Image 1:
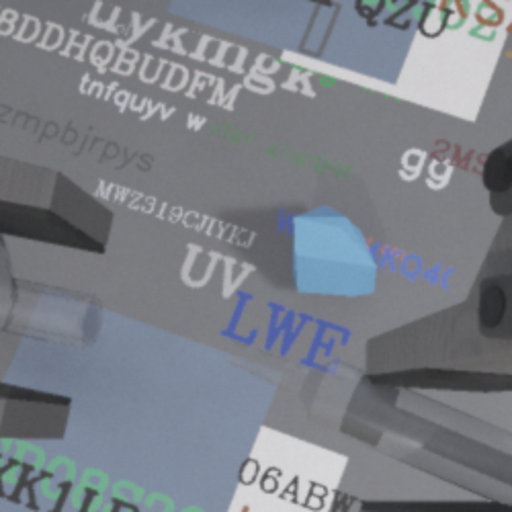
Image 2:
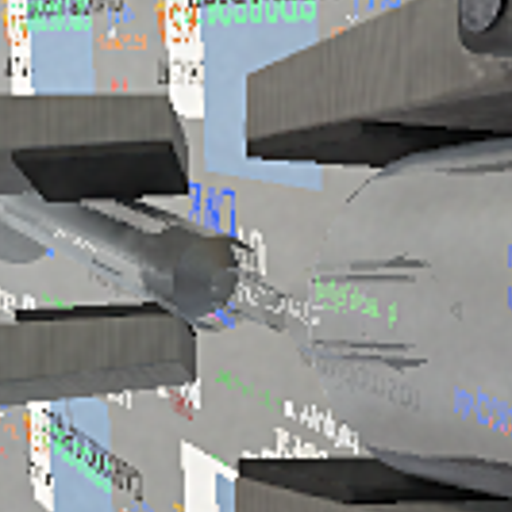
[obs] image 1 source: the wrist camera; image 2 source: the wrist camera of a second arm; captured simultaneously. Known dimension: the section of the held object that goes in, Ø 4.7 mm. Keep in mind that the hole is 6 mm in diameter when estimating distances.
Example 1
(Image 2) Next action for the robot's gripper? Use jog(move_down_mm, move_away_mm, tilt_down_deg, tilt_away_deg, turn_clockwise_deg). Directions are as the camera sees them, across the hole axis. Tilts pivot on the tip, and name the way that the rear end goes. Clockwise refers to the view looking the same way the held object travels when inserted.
jog(-0.3, -6.0, 11, 1, 0)
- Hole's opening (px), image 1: (92,322)
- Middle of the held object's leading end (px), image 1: (233,352)
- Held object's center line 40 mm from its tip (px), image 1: (469,452)
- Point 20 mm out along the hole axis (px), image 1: (218,348)
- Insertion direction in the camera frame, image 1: [-0.97, -0.21, 0.09]
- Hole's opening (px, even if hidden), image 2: (326,310)
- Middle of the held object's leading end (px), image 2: (281,312)
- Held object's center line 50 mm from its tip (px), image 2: (109,233)
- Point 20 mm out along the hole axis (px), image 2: (231,307)
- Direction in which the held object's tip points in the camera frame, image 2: [0.40, 0.18, -0.90]
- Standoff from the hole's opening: 21 mm
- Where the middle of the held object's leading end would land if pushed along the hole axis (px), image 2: (386,315)
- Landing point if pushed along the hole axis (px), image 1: (107,326)
